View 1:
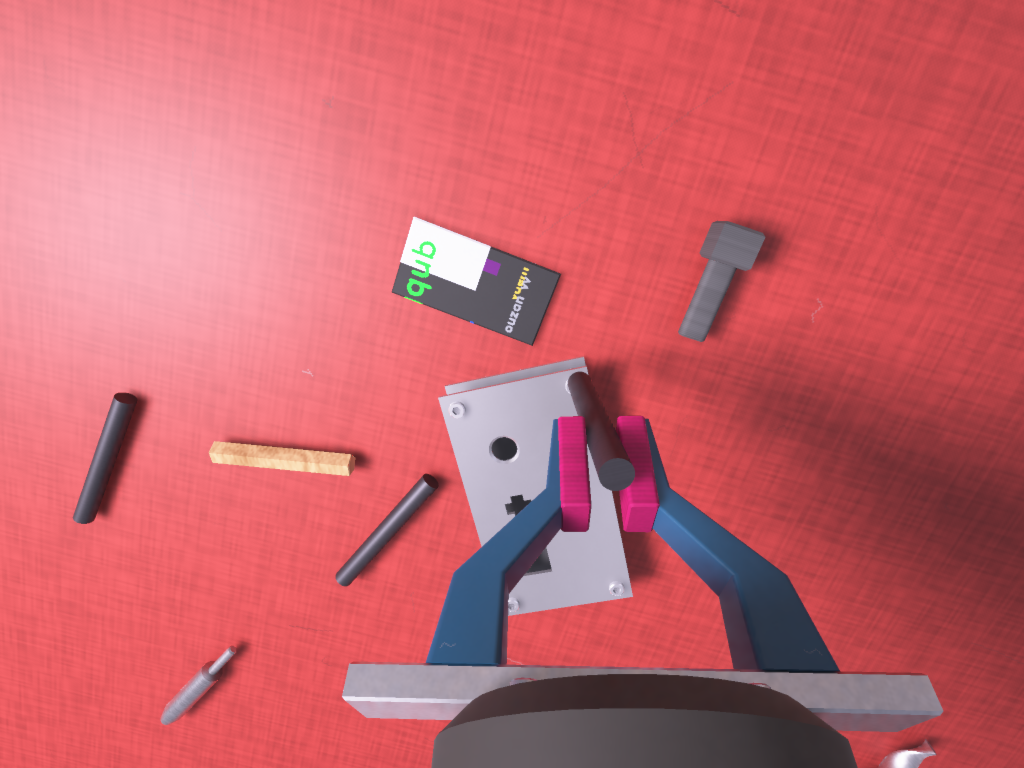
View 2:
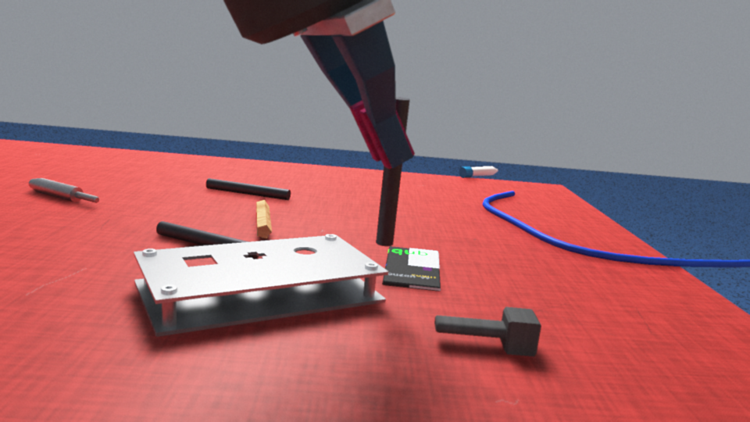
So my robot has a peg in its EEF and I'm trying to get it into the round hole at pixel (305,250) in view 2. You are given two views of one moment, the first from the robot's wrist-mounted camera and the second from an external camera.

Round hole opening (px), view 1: (504, 450)
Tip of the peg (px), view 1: (579, 382)
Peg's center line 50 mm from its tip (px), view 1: (607, 450)
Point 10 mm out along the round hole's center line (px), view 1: (502, 462)
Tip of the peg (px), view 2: (384, 243)
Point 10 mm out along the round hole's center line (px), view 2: (306, 229)
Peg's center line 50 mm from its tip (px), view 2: (397, 127)
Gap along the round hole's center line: 11.8 mm
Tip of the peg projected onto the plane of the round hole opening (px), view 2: (382, 268)
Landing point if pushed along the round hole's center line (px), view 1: (577, 372)

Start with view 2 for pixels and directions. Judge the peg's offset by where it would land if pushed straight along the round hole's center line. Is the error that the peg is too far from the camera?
No

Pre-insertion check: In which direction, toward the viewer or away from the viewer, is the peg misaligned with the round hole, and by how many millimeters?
Toward the viewer, 16.8 mm

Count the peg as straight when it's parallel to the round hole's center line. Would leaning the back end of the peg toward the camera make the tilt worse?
Yes

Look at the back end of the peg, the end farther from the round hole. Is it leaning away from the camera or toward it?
Toward it

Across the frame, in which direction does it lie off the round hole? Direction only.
right

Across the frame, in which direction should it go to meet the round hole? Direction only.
left

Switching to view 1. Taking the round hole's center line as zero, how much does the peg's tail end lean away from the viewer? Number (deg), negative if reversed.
0
